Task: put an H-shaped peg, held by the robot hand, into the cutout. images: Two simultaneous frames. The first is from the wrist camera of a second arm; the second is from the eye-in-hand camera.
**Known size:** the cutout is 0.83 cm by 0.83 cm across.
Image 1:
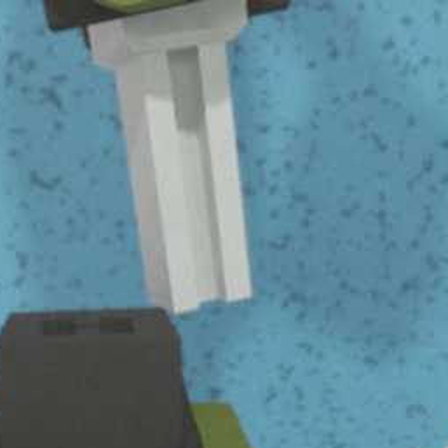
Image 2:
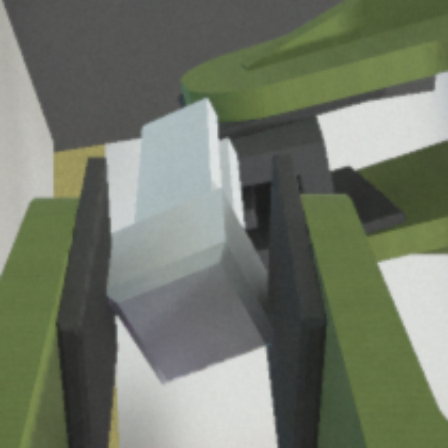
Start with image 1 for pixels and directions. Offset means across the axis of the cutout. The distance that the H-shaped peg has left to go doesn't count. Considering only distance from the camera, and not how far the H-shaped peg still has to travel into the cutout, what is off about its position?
It is too far from the camera

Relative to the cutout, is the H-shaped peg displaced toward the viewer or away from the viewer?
Away from the viewer

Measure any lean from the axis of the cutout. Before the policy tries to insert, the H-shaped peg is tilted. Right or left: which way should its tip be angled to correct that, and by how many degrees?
Left, 8 degrees

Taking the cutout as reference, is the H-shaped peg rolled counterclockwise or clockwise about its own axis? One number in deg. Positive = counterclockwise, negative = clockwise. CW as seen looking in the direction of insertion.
13

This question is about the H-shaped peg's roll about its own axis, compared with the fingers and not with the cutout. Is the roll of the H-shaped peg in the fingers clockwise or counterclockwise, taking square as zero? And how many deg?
25° counterclockwise

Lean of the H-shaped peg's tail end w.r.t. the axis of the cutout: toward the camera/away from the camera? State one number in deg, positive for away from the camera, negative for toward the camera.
-1

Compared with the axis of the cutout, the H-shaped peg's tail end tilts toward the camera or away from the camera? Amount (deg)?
1° toward

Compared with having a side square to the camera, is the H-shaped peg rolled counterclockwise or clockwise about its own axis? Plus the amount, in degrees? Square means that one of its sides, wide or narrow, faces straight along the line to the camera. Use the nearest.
20° counterclockwise
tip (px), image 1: [198, 299]
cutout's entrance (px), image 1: [87, 324]
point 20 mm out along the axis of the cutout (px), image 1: [78, 85]
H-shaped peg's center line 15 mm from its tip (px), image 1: [178, 140]
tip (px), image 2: [190, 141]
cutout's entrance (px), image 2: [269, 216]
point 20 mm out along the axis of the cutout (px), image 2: [280, 300]
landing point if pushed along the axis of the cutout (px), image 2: [190, 138]
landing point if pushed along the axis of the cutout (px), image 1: [198, 307]
